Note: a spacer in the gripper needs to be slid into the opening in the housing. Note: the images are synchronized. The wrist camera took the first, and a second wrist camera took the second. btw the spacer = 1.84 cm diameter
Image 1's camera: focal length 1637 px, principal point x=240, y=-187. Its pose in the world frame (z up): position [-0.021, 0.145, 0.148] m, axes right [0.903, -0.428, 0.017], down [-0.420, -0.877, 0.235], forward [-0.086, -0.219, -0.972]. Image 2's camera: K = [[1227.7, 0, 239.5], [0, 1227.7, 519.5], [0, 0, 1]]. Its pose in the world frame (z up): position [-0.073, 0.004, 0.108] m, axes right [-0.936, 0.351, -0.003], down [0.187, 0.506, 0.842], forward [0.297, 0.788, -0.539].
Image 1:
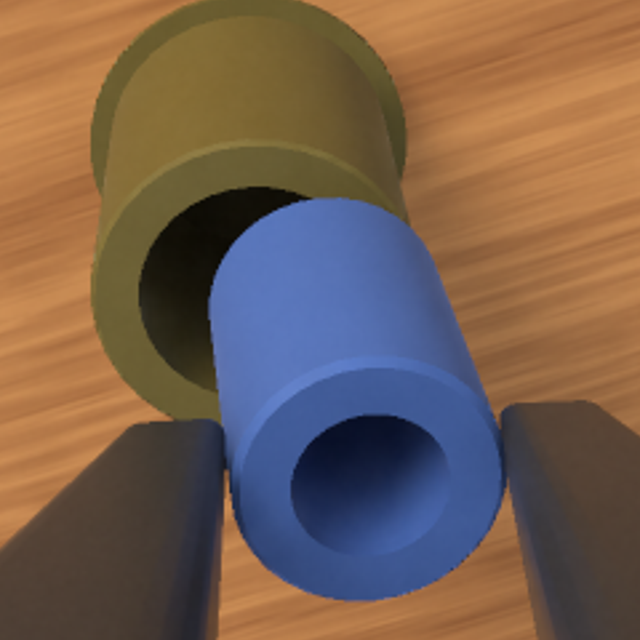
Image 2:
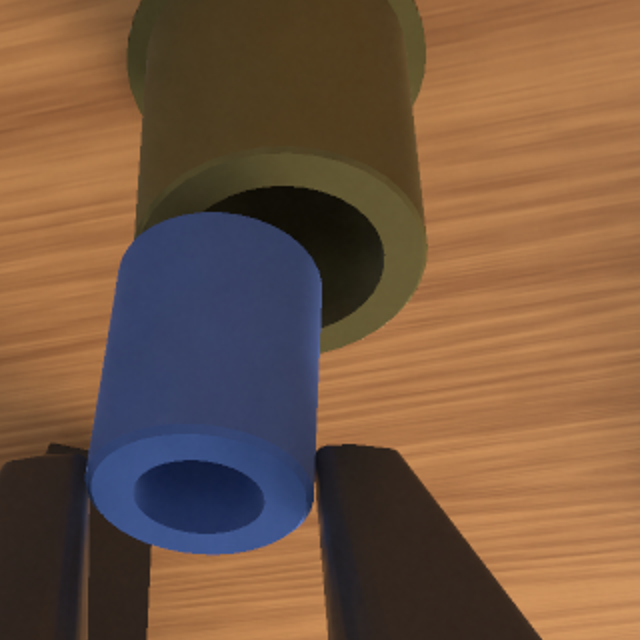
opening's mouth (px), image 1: x=256, y=294
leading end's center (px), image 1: x=325, y=304
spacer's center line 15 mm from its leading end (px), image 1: x=353, y=416
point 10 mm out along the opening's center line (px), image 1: x=259, y=364
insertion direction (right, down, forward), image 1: [-0.02, -0.24, 0.97]
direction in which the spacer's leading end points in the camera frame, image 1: [-0.08, -0.23, 0.97]
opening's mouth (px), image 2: x=279, y=265
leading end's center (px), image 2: x=219, y=289
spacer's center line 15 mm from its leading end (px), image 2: x=206, y=421
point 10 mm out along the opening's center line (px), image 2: x=281, y=350
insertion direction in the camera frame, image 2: [0.00, -0.84, 0.54]
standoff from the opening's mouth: 2.7 mm
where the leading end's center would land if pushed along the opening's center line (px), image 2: x=220, y=267
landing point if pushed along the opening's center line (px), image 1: x=323, y=287
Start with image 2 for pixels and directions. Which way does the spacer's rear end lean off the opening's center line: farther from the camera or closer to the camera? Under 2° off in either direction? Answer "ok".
ok
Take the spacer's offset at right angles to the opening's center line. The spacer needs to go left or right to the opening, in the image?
Right
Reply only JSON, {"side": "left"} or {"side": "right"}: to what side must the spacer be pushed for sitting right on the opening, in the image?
{"side": "right"}
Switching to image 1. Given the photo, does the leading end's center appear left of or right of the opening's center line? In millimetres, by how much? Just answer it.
5.4 mm right
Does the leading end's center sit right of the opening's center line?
yes
